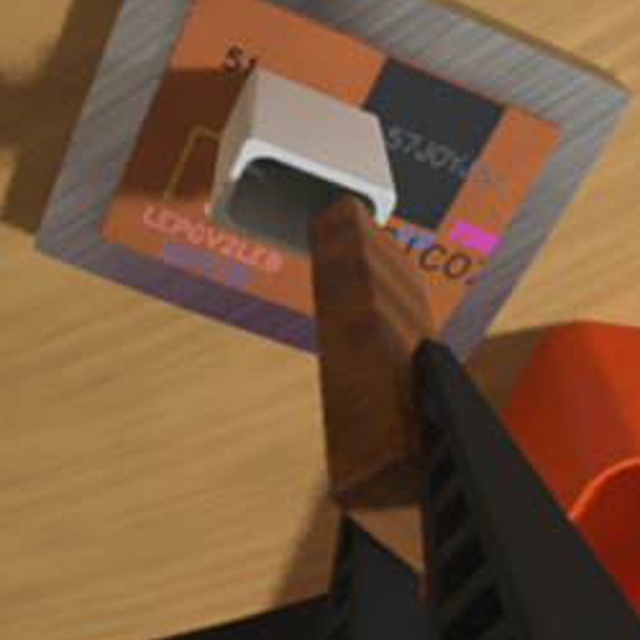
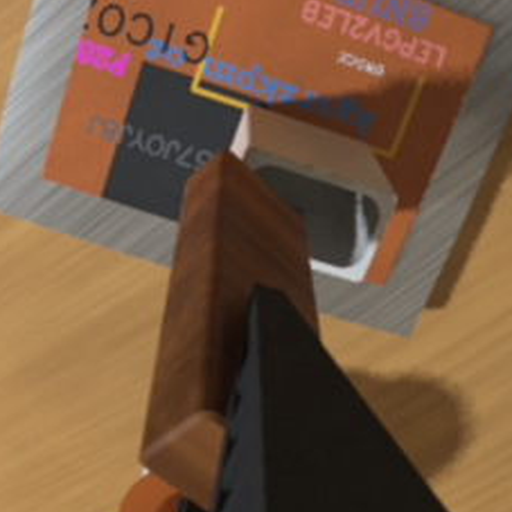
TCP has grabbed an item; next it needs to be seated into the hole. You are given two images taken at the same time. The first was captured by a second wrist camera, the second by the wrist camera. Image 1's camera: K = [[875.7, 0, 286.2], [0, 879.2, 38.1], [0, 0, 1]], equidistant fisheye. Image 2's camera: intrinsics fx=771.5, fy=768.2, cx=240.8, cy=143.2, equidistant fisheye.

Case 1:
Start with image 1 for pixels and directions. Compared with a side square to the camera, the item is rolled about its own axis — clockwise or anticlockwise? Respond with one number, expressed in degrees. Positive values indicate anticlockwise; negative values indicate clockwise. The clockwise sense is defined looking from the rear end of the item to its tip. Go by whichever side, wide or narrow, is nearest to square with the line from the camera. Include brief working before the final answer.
Across its tip, its midline runs from (342, 263) to (383, 233)
Square to the camera, that would run from (337, 253) to (388, 243)
So it's rolled about 27° anticlockwise
Final answer: +27

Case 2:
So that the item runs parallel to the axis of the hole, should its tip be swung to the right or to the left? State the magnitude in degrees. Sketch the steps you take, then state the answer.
Tip at (362, 248)
50 mm back along its center line: (393, 402)
If it were straight, that would be at (387, 424)
The difference has a component of 7.7 px to the right
At about 6.73 px/mm, that's 7.7 / 6.73 = 1.1 mm
Its rear end leans asin(1.1 / 50) = 1° that way, so its tip points to the left
Final answer: 1° right

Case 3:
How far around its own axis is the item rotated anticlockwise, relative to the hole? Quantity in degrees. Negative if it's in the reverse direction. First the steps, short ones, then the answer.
Across its tip, its midline runs from (342, 263) to (383, 233)
Matched to the hole, that would run from (351, 269) to (374, 226)
So it's rolled about 27° clockwise
Final answer: -27

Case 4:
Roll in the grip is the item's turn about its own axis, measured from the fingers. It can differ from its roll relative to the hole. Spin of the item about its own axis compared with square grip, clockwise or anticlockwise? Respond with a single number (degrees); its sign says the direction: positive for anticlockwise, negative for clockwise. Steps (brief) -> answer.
Across its tip, its midline runs from (342, 263) to (383, 233)
Square in the fingers, that would run from (351, 269) to (374, 226)
So it's rolled about 27° clockwise
Final answer: -27

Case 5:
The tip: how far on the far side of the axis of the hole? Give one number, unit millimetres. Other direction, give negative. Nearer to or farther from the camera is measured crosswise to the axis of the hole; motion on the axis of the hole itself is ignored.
+7.2

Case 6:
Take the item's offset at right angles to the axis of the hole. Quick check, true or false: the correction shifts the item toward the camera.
True

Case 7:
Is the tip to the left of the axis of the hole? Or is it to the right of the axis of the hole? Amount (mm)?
11.4 mm right

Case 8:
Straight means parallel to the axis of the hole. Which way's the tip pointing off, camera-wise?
Away from the camera.

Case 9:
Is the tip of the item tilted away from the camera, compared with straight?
Yes
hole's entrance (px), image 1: (301, 210)
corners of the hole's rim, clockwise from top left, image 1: (252, 149), (384, 201), (348, 266), (219, 218)
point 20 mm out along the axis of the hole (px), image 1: (303, 266)
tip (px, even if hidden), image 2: (246, 203)
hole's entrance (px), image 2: (307, 218)
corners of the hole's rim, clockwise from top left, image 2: (254, 159), (387, 202), (356, 273), (227, 233)
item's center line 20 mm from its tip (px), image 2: (245, 253)
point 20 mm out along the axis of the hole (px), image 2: (316, 258)
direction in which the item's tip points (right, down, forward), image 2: [0.01, -0.36, 0.93]
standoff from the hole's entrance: 4.8 mm
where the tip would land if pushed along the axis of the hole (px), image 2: (245, 195)
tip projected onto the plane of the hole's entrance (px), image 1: (361, 235)

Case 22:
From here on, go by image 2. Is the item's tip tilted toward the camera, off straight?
Yes.

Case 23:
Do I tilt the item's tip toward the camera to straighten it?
No.

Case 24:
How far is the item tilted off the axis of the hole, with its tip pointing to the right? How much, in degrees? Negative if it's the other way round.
+1

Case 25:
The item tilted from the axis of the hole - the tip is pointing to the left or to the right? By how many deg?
1° right

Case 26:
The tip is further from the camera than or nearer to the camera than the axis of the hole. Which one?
nearer
